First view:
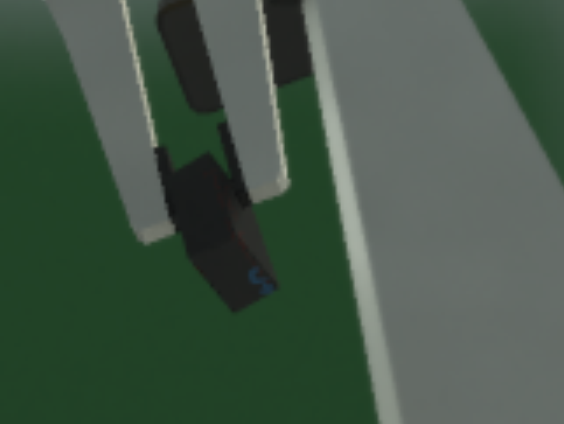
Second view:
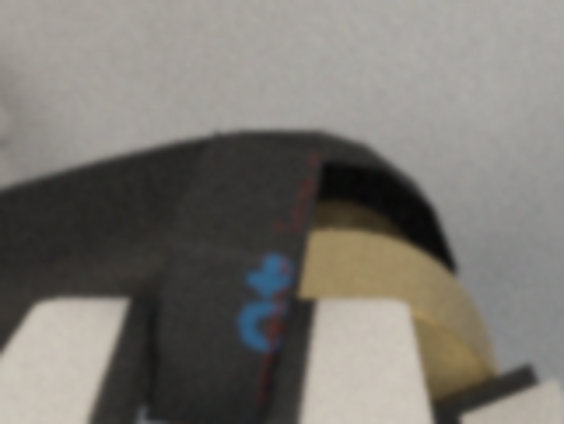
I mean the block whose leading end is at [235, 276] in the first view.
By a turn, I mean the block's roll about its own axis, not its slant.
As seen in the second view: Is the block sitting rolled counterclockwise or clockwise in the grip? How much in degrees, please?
Clockwise, 11 degrees
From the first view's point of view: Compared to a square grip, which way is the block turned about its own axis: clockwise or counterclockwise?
Counterclockwise
